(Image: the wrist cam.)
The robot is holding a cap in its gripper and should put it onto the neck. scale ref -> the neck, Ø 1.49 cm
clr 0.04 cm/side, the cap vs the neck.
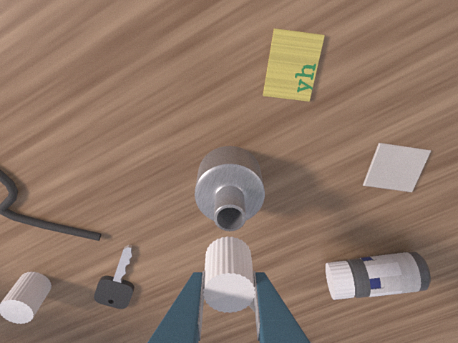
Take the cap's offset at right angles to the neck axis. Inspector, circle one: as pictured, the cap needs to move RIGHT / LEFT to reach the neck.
Right

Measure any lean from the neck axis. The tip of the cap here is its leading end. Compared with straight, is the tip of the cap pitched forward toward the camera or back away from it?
The tip is pitched back away from the camera.

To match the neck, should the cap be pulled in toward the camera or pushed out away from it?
Pulled in
